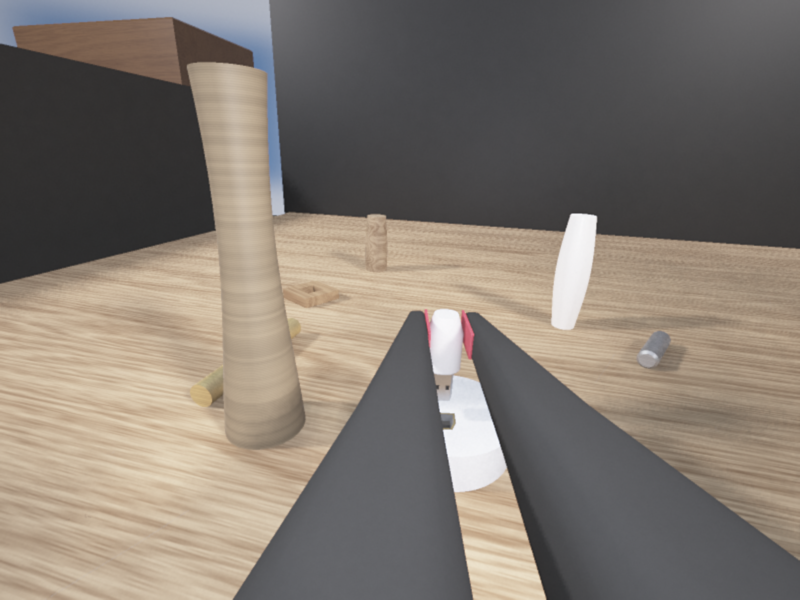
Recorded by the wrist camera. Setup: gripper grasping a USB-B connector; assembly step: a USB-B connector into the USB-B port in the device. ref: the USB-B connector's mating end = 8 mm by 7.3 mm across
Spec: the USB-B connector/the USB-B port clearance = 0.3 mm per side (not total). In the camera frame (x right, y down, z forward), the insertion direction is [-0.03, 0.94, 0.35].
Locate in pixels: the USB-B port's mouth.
x=441, y=420
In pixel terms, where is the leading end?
x=440, y=395
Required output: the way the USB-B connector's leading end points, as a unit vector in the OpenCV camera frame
[-0.03, 0.94, 0.35]
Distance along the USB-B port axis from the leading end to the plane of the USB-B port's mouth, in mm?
9 mm
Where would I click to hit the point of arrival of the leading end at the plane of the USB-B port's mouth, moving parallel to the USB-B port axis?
x=438, y=415
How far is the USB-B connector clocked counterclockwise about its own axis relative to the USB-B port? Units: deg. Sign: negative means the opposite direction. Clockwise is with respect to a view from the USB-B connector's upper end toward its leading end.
3
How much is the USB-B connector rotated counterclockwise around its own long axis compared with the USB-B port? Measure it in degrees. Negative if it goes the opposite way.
3
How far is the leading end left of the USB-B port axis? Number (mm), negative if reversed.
1
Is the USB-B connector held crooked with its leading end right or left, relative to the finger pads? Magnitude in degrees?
0 degrees
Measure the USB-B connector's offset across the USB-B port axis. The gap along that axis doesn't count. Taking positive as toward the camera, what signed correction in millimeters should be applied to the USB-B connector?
+3 mm
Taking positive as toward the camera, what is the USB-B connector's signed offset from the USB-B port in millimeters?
-3 mm
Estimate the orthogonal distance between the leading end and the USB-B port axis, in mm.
3
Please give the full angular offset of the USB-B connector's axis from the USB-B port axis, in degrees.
0
